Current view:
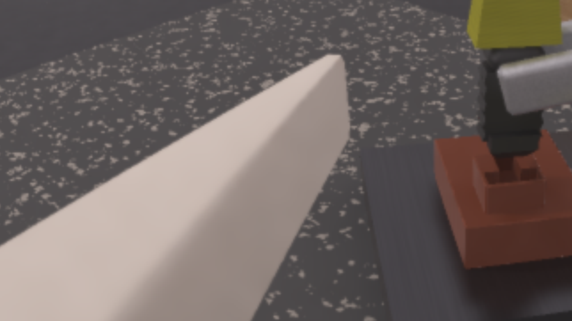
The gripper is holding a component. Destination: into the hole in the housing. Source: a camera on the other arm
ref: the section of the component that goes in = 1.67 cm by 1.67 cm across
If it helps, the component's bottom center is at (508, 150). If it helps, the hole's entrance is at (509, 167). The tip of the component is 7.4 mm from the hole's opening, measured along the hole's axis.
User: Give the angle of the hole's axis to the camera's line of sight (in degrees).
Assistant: 59
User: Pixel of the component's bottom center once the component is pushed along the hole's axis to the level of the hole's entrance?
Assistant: (507, 168)
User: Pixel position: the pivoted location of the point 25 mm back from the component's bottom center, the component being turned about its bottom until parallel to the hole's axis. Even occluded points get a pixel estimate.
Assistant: (510, 85)
